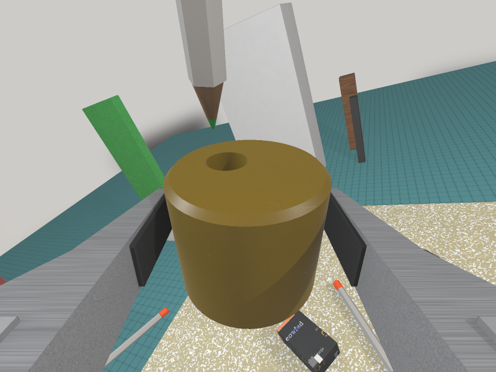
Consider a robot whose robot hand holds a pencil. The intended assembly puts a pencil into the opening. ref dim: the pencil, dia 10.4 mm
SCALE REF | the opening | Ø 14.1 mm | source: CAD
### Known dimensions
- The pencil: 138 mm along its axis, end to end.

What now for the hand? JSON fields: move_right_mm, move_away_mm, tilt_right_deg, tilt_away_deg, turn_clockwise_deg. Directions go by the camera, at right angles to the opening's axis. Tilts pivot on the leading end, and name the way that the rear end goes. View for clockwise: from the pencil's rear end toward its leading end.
{"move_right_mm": 3.6, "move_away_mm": -0.4, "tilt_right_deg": 1, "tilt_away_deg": 14, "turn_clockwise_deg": 0}
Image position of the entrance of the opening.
(226,160)
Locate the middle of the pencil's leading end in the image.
(213,128)
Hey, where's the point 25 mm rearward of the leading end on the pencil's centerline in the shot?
(202,38)
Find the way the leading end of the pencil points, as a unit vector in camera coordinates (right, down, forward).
[0.00, 0.70, 0.71]
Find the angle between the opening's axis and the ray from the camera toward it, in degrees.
64°
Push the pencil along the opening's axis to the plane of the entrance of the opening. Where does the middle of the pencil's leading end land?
(216,161)
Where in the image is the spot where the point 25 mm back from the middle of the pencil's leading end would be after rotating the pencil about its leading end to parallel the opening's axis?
(204,34)
